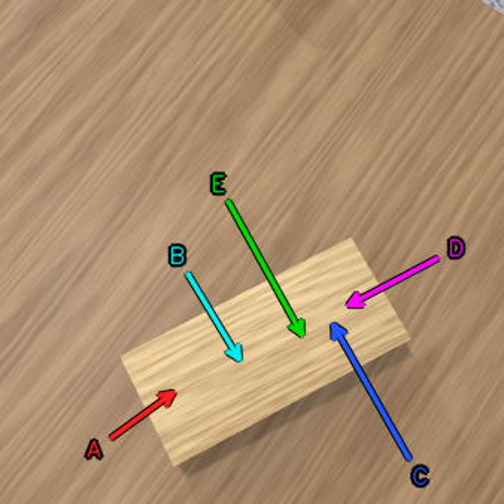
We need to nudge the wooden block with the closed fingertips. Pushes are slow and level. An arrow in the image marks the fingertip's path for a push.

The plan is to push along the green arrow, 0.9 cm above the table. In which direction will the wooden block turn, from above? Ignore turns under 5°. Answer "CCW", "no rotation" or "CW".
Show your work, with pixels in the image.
The push goes from (228, 201) to (301, 334).
In the image, it goes mostly down.
The center of mass is at (262, 350).
The push's line passes right of the center of mass.
Pushing down, right of the center of mass, turns it clockwise.
Answer: CW
